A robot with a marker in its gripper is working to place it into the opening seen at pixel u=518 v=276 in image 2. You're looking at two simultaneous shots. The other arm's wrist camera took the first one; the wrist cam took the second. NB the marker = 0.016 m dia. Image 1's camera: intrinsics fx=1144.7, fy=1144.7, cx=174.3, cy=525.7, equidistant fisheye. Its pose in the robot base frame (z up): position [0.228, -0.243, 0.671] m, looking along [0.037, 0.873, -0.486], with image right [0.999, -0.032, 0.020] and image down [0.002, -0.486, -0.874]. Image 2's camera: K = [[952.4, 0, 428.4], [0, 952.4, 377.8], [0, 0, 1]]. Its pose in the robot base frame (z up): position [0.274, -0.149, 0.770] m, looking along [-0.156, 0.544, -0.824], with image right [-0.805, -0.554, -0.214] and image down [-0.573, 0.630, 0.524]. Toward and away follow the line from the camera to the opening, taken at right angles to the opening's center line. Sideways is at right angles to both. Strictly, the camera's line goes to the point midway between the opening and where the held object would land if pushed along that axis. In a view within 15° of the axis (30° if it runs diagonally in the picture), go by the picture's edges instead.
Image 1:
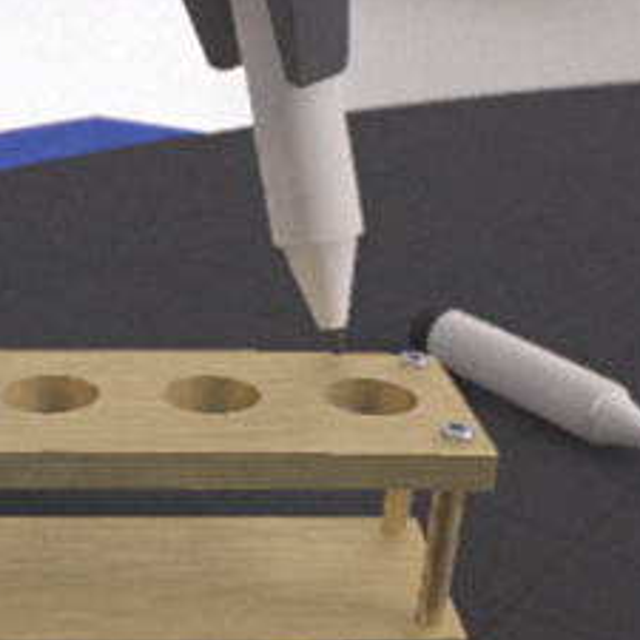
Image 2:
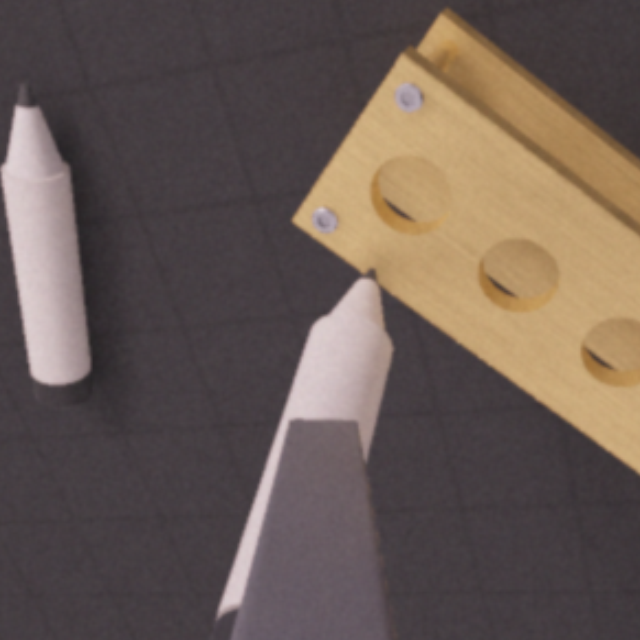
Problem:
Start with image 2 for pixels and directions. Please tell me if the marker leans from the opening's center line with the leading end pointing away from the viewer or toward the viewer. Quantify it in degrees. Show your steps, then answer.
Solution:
If it were straight, the marker would be seen about 30° from end-on
It's seen about 42° from end-on
Its tail end leans 42 - 30 = 12° away from the viewer, so its leading end points toward the viewer
=> 12 deg toward
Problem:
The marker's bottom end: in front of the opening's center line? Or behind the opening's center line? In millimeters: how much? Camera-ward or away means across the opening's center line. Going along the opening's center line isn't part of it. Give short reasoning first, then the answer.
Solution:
Image 2: leading end at [372, 270], opening at [518, 276]
Image 1: leading end at [336, 355], opening at [211, 394]
Let g be the gap along the axis, d the offset away from image 2's camera, and s the offset to the right in image 2
s ≈ -27.5 mm
In image 2 it looks 7.6 mm out along the axis: 0.45 g + 0.88 d + 0.14 s = 7.6
In image 1 it looks 8.1 mm out along the axis: 0.92 g + 0.36 d - 0.11 s = 8.1
Solving: g = 0.5 mm, d = 12.7 mm
=> 12.7 mm behind
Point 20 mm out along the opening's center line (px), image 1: [215, 278]
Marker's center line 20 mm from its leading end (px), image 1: [320, 247]
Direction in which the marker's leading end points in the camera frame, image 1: [0.18, 0.93, 0.33]
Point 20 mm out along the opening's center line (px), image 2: [503, 323]
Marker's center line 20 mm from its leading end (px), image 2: [353, 337]
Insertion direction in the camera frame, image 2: [0.21, -0.52, 0.82]
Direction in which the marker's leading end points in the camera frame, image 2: [0.14, -0.73, 0.67]
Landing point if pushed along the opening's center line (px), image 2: [372, 269]
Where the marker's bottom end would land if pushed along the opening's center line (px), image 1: [336, 356]
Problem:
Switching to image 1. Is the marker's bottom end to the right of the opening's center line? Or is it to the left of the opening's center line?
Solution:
Right
